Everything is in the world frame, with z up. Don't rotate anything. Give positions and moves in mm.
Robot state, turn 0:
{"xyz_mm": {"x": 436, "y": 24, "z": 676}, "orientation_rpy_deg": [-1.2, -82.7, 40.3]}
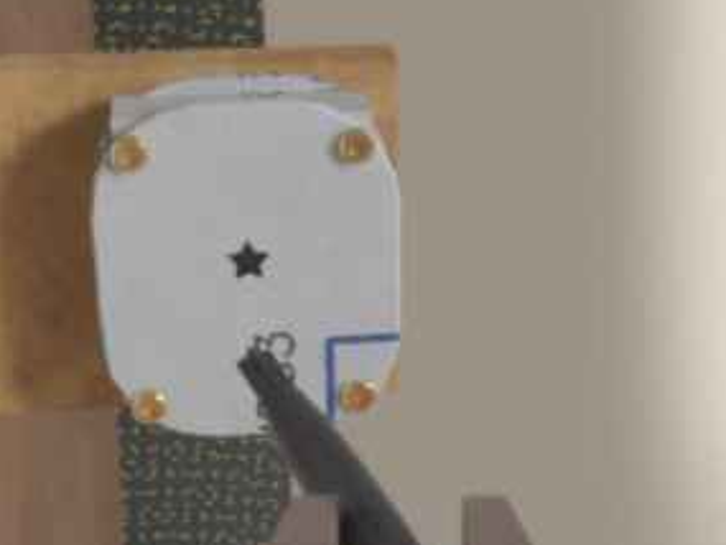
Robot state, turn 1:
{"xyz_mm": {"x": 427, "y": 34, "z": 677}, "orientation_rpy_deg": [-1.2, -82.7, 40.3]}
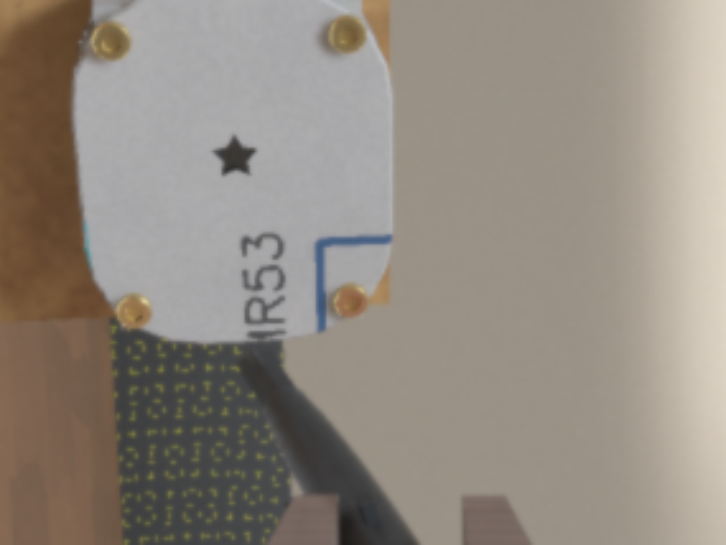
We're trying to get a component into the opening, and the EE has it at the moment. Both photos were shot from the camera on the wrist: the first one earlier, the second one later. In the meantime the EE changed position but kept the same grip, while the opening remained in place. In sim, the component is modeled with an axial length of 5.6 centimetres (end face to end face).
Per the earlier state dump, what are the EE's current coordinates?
{"x": 427, "y": 34, "z": 677}
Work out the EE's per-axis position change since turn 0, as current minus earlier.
{"x": -9, "y": 10, "z": 1}
